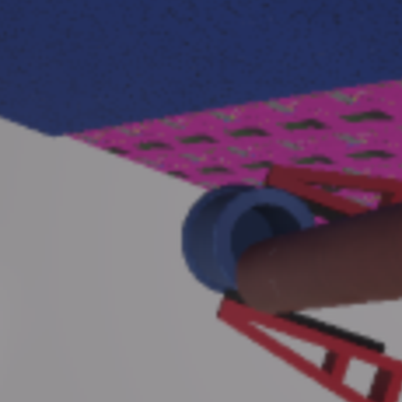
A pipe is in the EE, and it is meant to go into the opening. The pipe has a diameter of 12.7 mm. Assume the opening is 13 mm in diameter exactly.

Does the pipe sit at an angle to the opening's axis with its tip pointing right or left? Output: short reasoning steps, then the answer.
Tip at [270, 276]
30 mm back along its center line: [338, 263]
If it were straight, that would be at [312, 284]
The difference has a component of 26.5 px right
At about 6.56 px/mm, that's 26.5 / 6.56 = 4.0 mm
Its back end leans asin(4.0 / 30) = 8° that way, so its tip points left
Answer: left
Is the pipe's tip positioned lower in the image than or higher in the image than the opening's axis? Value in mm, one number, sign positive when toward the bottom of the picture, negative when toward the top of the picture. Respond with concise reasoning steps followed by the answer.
Tip at [270, 276], opening at [267, 241]
Gap along the axis ≈ 2.3 mm
Pushed straight in, it lands at [268, 276]
Its miss has a component of 34.8 px toward the bottom of the picture
Scale that way ≈ 5.84 px/mm
Offset = 34.8 / 5.84 = 6.0 mm
Answer: 6.0
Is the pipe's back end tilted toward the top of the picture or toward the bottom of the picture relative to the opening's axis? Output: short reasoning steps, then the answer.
Tip at [270, 276]
30 mm back along its center line: [338, 263]
If it were straight, that would be at [312, 284]
The difference has a component of 20.3 px toward the top of the picture
At about 6.78 px/mm, that's 20.3 / 6.78 = 3.0 mm
Its back end leans asin(3.0 / 30) = 6° that way, so its tip points toward the bottom of the picture
Answer: up
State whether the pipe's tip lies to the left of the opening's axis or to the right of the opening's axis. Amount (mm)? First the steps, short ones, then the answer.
Tip at [270, 276], opening at [267, 241]
Gap along the axis ≈ 2.3 mm
Pushed straight in, it lands at [268, 276]
Its miss has a component of 0.7 px right
Scale that way ≈ 5.69 px/mm
Offset = 0.7 / 5.69 = 0.1 mm
Answer: right, 0.1 mm
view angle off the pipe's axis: 20 deg
